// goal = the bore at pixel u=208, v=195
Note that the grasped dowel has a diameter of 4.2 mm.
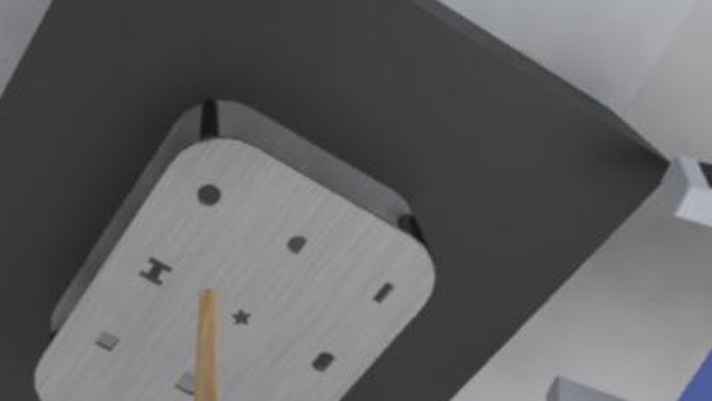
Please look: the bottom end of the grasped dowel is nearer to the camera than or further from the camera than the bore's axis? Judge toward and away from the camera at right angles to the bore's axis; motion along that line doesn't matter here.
Further
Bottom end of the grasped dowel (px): (208, 296)
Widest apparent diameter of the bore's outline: 24 px
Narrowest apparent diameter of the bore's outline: 22 px
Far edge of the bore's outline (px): (208, 206)
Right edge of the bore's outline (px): (221, 195)
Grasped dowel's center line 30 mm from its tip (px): (206, 390)
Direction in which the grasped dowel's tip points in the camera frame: [0.08, -0.43, 0.90]
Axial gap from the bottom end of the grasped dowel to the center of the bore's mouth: 28.8 mm
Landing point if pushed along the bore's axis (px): (209, 229)
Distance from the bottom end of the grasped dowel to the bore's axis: 9.0 mm
